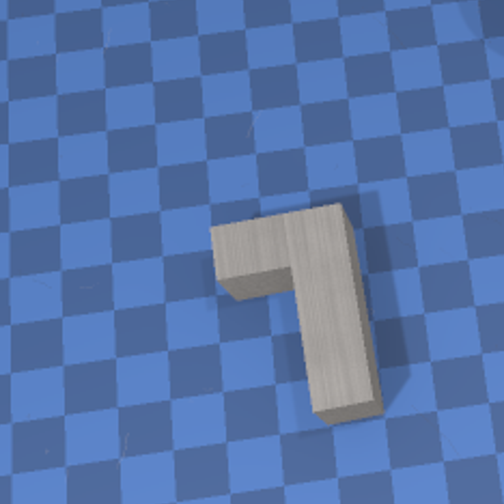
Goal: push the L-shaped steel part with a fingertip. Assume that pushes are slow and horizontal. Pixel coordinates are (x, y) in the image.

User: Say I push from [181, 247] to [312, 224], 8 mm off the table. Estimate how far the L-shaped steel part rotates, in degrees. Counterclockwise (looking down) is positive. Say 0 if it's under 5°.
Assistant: -28
